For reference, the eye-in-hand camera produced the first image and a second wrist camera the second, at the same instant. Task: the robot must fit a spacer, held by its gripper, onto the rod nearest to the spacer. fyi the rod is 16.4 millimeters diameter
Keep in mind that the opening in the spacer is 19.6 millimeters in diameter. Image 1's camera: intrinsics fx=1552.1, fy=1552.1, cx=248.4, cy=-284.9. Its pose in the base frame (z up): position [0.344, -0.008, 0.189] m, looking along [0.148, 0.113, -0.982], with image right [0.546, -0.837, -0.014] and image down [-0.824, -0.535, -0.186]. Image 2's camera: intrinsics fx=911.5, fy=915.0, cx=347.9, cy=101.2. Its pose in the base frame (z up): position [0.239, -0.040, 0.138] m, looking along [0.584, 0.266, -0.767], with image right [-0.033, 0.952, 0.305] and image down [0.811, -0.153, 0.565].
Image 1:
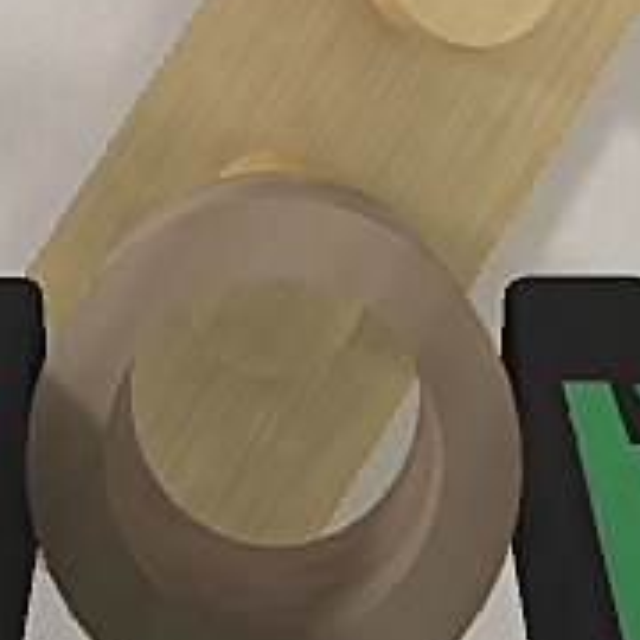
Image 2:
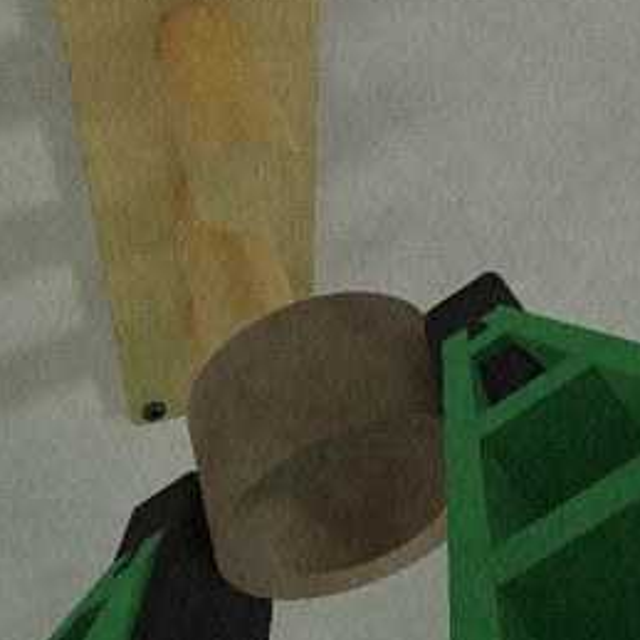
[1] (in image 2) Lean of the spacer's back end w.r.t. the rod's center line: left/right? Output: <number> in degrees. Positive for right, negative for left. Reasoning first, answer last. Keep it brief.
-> Leading end at (316, 384)
10 mm back along its center line: (344, 463)
If it were straight, that would be at (343, 463)
The difference has a component of 0.7 px right
At about 9.97 px/mm, that's 0.7 / 9.97 = 0.1 mm
Its back end leans asin(0.1 / 10) = 1° that way, so its leading end points left
=> 1
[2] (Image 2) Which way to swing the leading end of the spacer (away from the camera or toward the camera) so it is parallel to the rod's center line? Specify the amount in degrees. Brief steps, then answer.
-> Leading end at (316, 384)
10 mm back along its center line: (344, 463)
If it were straight, that would be at (343, 463)
The difference has a component of 0.2 px toward the camera
At about 5.34 px/mm, that's 0.2 / 5.34 = 0.0 mm
Its back end leans asin(0.0 / 10) = 0° that way
=> 0 deg
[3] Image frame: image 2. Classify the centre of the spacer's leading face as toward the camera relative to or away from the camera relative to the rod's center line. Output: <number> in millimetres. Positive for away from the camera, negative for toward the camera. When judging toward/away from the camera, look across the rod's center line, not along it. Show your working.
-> Leading end at (316, 384), rod at (251, 188)
Gap along the axis ≈ 34.9 mm
Pushed straight on, it lands at (246, 182)
Its miss has a component of 6.9 px toward the camera
Scale that way ≈ 5.33 px/mm
Offset = 6.9 / 5.33 = 1.3 mm
=> -1.3
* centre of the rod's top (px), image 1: (274, 280)
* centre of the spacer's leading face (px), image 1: (274, 390)
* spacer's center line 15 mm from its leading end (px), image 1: (273, 452)
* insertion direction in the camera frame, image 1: [0.01, 0.19, 0.98]
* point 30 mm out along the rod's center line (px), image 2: (310, 355)
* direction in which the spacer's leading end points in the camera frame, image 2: [-0.31, -0.56, 0.77]
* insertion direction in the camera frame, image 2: [-0.31, -0.56, 0.77]
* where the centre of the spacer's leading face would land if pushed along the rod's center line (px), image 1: (273, 296)
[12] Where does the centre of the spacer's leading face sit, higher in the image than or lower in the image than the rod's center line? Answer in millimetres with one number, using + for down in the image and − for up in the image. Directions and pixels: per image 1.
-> 1.4
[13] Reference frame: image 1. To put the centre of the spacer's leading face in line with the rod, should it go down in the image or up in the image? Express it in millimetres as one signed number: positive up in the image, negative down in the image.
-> 1.4
